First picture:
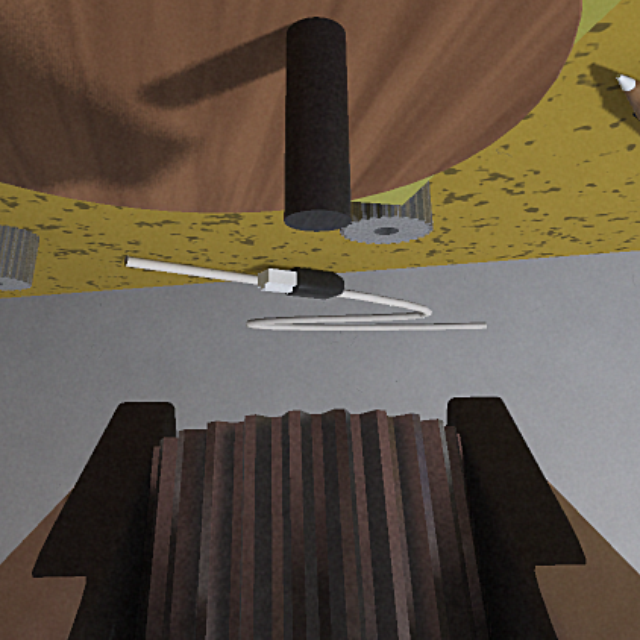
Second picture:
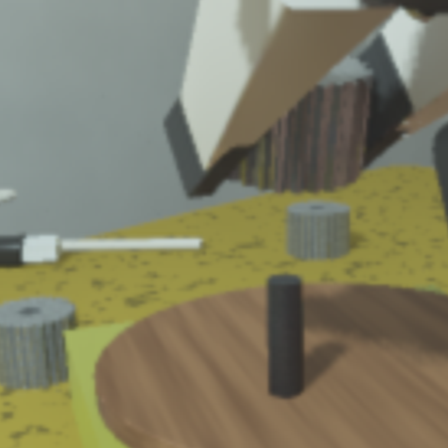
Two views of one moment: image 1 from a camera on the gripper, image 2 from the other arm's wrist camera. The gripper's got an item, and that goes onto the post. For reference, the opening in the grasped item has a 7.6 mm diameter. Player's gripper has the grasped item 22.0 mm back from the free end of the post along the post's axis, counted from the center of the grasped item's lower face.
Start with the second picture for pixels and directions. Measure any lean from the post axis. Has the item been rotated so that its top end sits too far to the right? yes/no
yes
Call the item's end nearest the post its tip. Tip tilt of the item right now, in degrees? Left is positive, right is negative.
+5°
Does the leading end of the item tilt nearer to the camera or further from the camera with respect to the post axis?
Further
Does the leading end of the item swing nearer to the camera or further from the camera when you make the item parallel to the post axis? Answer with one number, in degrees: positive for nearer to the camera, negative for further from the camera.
+12
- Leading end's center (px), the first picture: (308, 449)
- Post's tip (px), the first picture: (317, 221)
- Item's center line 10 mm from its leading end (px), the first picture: (312, 578)
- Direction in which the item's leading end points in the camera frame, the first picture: [-0.06, -0.82, 0.57]
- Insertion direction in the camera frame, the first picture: [-0.02, -0.93, 0.37]
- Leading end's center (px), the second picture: (287, 165)
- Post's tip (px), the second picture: (284, 279)
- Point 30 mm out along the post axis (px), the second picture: (281, 122)
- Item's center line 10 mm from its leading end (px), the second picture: (291, 114)
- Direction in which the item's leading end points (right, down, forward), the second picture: [-0.06, 0.83, 0.55]
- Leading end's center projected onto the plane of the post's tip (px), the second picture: (289, 278)
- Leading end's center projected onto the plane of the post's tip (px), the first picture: (307, 221)
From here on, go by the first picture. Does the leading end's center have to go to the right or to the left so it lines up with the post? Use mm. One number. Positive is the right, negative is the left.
+1.1
